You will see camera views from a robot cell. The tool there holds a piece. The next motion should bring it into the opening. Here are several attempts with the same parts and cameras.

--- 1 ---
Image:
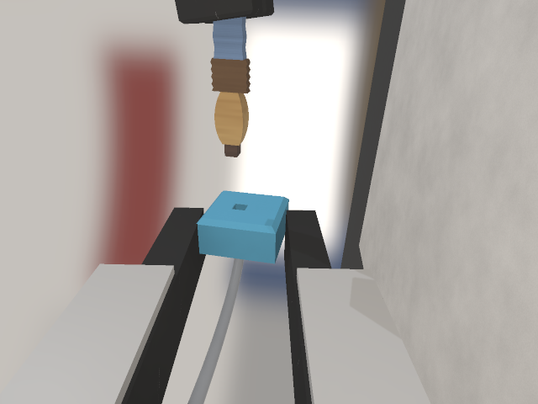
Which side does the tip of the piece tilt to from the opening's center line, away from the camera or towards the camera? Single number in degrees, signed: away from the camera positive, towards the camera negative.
3

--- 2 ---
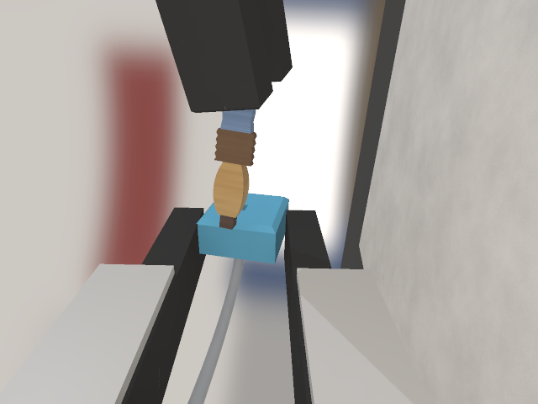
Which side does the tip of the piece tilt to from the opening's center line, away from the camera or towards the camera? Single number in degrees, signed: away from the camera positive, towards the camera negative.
-7

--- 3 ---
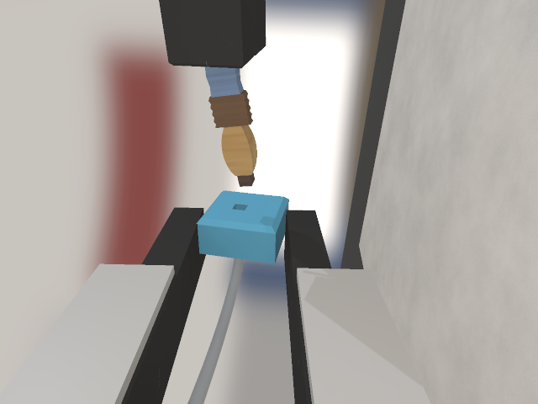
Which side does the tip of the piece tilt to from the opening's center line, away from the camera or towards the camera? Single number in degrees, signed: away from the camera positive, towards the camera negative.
5

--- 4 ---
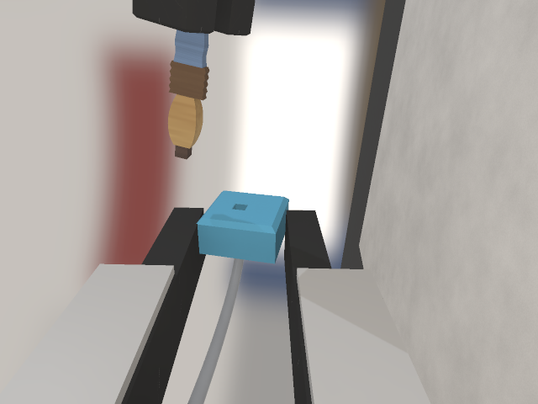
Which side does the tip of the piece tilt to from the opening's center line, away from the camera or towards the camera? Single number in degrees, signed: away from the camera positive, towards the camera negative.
5

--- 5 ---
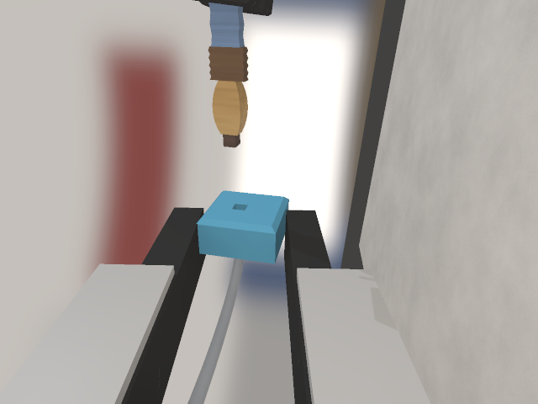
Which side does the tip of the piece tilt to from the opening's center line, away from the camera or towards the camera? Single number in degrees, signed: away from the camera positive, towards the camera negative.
1

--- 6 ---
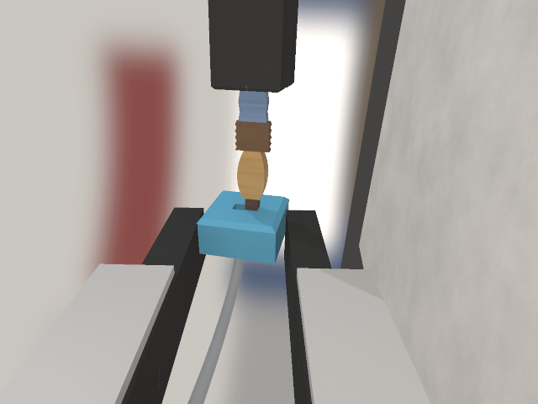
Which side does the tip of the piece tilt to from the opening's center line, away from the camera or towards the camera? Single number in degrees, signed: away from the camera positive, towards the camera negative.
-3

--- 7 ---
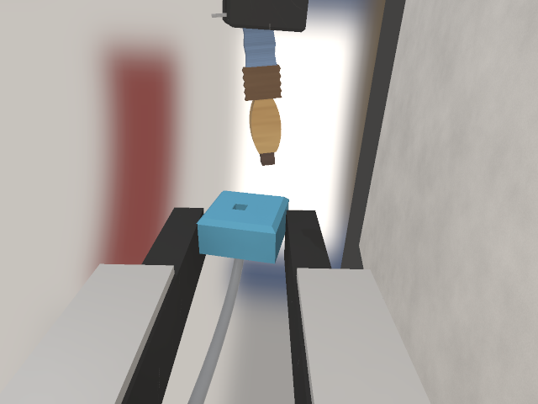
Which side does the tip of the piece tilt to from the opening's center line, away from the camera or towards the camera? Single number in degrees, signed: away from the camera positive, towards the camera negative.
-2

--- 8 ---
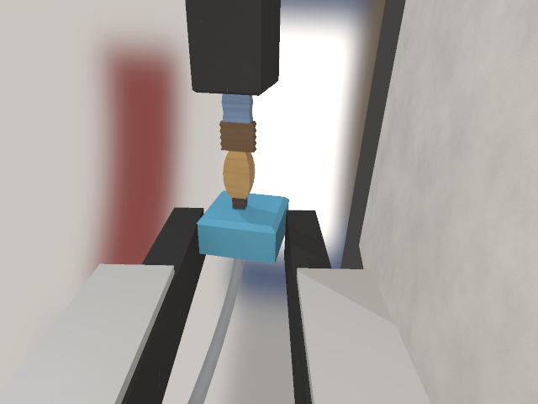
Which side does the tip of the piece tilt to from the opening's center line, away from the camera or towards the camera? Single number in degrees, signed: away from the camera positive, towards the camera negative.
0
